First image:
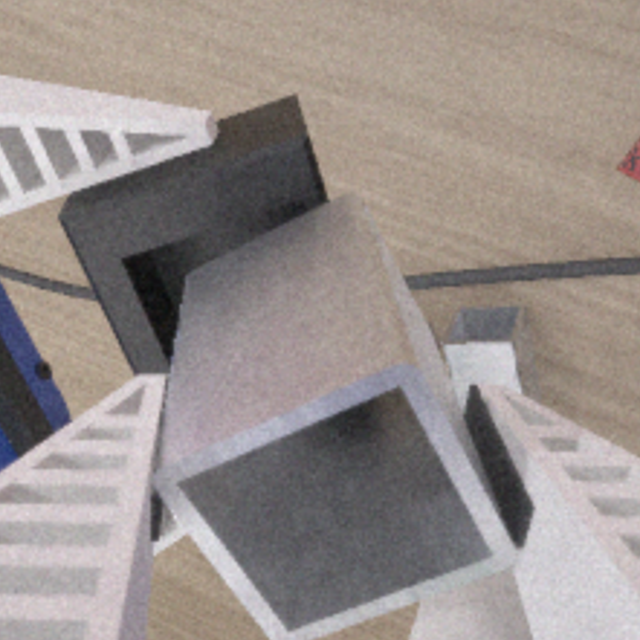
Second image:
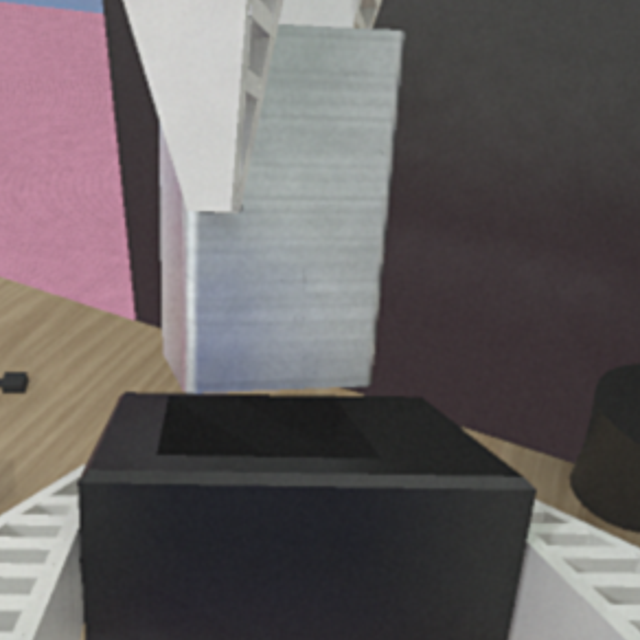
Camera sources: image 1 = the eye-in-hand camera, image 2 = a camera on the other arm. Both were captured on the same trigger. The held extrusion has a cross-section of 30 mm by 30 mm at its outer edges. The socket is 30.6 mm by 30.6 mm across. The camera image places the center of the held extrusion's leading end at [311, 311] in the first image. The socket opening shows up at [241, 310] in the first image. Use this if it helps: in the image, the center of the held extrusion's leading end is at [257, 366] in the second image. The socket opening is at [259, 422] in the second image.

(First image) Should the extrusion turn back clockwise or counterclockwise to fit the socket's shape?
clockwise
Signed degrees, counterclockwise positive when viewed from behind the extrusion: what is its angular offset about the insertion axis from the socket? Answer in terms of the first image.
+10
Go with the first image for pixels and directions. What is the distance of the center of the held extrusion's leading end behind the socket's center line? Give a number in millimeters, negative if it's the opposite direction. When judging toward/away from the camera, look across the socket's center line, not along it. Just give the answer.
-2.2
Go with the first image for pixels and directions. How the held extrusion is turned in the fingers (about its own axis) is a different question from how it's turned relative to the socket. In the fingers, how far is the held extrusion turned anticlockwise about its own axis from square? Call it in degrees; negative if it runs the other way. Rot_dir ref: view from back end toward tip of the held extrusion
31
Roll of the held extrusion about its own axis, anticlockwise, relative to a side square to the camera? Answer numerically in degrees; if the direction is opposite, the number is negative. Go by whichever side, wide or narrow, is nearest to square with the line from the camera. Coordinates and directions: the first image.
20
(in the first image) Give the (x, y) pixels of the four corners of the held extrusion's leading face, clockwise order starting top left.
[180, 276], [357, 187], [437, 344], [271, 417]
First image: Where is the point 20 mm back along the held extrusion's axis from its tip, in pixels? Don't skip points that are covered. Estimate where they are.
[320, 380]
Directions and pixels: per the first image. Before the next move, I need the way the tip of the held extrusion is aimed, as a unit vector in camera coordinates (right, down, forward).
[0.01, -0.48, 0.88]
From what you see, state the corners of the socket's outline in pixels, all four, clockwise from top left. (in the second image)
[168, 396], [335, 398], [381, 458], [156, 455]
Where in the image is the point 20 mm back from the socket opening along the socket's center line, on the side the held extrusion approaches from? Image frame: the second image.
[265, 294]
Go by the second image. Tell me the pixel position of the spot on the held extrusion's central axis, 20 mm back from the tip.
[261, 245]
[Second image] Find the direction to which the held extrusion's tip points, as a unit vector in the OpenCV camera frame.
[-0.01, 0.95, 0.32]
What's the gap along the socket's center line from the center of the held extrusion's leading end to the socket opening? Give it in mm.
6.7 mm
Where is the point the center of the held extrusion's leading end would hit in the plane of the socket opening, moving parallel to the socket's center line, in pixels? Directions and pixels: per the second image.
[255, 403]
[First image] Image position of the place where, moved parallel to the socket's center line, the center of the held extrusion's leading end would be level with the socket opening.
[307, 292]
